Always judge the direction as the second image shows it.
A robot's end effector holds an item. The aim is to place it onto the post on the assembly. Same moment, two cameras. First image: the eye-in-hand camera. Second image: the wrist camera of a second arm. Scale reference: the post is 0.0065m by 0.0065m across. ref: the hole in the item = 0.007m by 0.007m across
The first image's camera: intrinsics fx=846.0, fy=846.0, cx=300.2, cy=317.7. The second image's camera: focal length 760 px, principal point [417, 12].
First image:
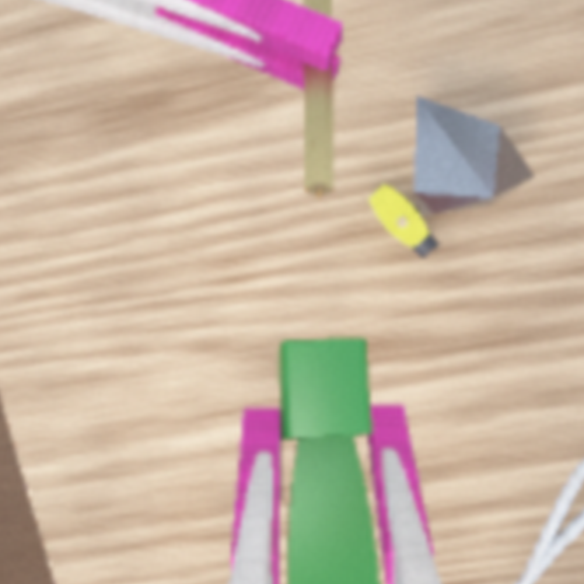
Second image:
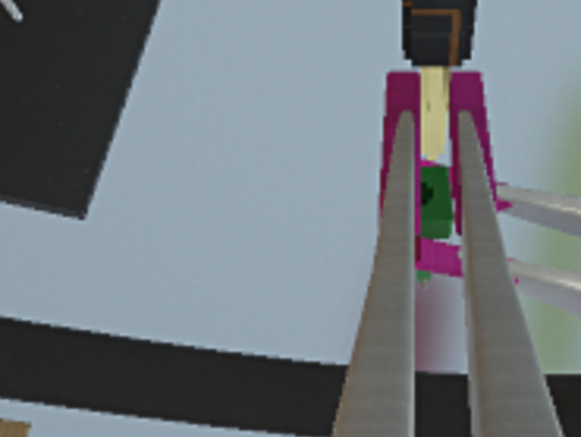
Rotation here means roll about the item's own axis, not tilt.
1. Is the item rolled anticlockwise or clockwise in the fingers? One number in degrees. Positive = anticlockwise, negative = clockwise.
5
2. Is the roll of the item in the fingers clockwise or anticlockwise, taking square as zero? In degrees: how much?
Anticlockwise, 5°
